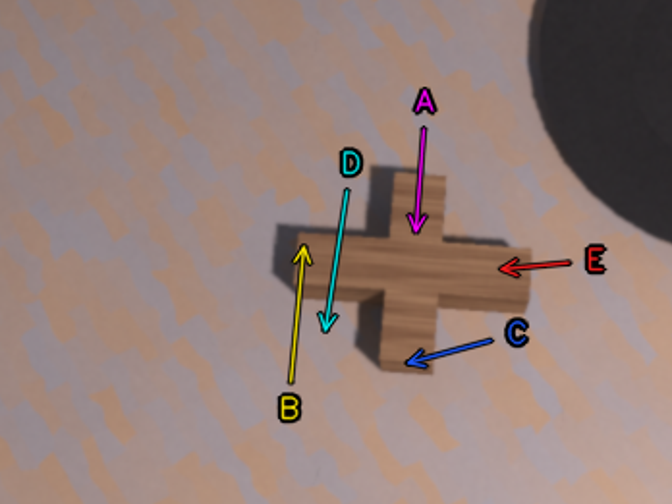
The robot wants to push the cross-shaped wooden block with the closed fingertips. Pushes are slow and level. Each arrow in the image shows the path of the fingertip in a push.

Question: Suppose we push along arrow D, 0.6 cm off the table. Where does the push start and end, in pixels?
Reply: From [347, 190] to [325, 329]

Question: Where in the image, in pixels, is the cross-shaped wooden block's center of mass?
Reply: [414, 274]

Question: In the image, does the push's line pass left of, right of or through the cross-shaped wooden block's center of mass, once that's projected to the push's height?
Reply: Left of it

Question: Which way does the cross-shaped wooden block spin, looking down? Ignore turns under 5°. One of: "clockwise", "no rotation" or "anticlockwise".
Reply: anticlockwise
